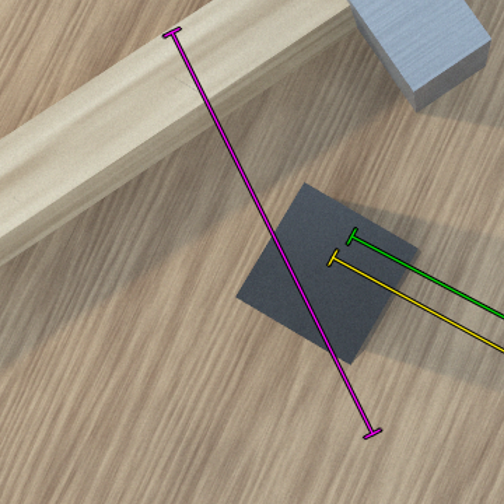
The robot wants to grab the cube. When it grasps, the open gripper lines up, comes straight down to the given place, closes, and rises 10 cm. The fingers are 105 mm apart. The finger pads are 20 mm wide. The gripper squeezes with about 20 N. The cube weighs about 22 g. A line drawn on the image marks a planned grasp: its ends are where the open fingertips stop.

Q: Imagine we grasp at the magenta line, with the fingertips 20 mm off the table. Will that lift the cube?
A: Yes
